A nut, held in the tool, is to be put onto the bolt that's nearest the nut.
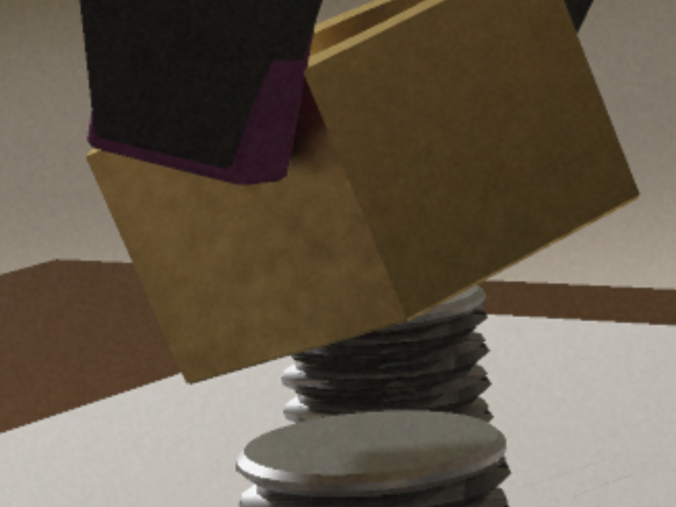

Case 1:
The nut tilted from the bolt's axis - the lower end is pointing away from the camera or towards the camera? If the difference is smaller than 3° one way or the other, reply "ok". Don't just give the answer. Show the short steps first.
If it were straight, the nut would be seen about 80° from end-on
It's seen about 81° from end-on
Its tail end leans 81 - 80 = 1° away from the camera, so its lower end points towards the camera
Answer: ok
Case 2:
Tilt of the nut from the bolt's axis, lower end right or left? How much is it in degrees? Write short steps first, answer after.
Lower end at (408, 270)
20 mm back along its center line: (315, 47)
If it were straight, that would be at (393, 27)
The difference has a component of 78.9 px left
At about 12.38 px/mm, that's 78.9 / 12.38 = 6.4 mm
Its tail end leans asin(6.4 / 20) = 19° that way, so its lower end points right
Answer: 19° right
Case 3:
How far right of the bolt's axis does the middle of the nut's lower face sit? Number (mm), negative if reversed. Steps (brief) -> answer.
Lower end at (408, 270), bolt at (369, 441)
Gap along the axis ≈ 14.7 mm
Pushed straight on, it lands at (419, 439)
Its miss has a component of 49.4 px right
Scale that way ≈ 11.8 px/mm
Offset = 49.4 / 11.8 = 4.2 mm
Answer: +4.2
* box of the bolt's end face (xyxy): [243, 410, 497, 474]
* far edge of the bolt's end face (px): (368, 412)
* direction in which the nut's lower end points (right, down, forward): [0.42, 0.88, 0.21]
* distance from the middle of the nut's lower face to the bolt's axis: 4.2 mm
